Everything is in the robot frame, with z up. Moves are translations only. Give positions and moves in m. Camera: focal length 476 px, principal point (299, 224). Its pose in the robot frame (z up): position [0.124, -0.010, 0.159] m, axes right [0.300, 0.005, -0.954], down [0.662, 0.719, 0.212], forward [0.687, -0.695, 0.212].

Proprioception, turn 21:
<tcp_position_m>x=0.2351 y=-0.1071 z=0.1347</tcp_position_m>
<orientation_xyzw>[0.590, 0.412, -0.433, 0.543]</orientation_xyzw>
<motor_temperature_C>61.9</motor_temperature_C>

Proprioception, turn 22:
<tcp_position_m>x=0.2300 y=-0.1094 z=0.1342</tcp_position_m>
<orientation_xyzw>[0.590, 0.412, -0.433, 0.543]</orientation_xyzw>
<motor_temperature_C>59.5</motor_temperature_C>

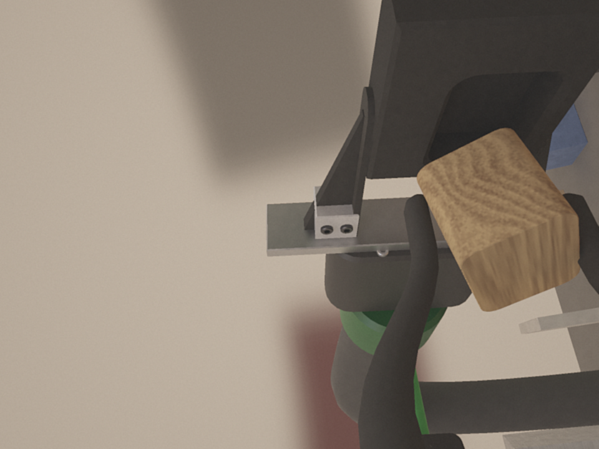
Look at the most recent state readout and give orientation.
[0.590, 0.412, -0.433, 0.543]

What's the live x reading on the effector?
0.2300 m
